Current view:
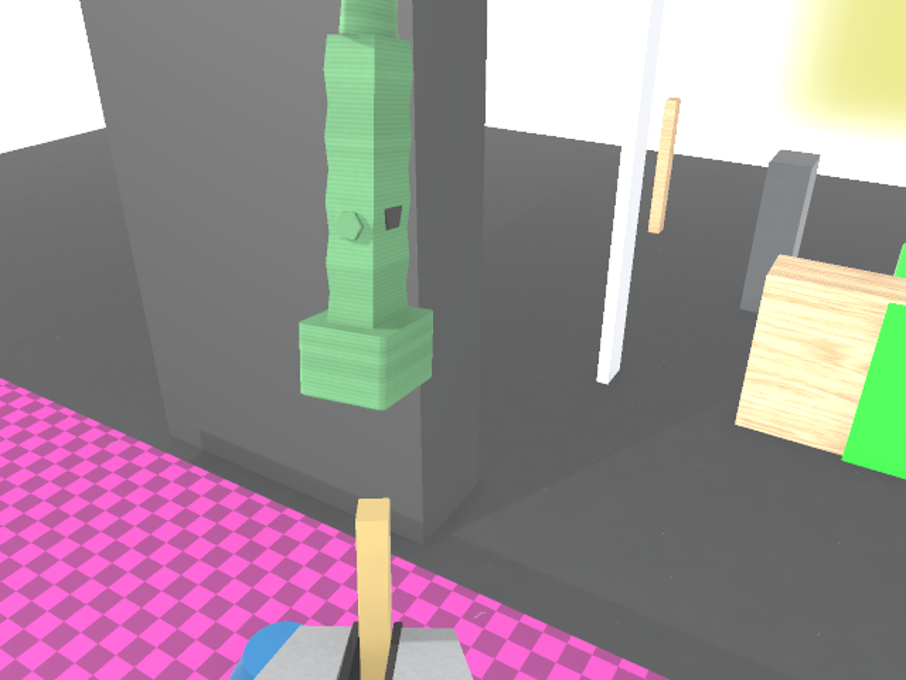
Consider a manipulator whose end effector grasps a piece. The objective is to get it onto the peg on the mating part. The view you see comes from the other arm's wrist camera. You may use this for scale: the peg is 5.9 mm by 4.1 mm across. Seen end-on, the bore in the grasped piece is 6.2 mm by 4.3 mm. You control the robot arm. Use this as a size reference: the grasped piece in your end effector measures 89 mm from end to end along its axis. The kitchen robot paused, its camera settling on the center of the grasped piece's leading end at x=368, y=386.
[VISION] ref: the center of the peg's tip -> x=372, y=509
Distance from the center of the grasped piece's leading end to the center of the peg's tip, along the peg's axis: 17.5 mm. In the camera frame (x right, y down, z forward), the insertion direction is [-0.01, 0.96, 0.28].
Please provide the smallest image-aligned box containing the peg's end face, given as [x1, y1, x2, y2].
[355, 498, 389, 521]
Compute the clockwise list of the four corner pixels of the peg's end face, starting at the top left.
x=358, y=498, x=389, y=498, x=387, y=520, x=355, y=521
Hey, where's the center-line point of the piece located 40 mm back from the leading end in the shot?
x=370, y=28
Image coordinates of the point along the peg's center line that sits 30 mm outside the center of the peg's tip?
x=367, y=280
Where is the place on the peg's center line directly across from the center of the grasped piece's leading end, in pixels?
x=369, y=380
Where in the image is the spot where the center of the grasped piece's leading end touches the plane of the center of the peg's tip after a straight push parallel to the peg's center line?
x=371, y=516
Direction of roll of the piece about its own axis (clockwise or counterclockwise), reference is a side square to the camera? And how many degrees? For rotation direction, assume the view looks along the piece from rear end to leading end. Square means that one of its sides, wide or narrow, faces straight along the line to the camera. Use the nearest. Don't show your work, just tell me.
clockwise, 29°
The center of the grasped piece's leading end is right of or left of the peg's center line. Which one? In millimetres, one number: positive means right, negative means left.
-0.2
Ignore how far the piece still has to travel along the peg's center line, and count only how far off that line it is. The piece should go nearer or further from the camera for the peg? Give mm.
Further, 1.9 mm.
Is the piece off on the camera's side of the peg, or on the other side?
the camera's side
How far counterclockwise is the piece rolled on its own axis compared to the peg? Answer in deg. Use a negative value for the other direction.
-26
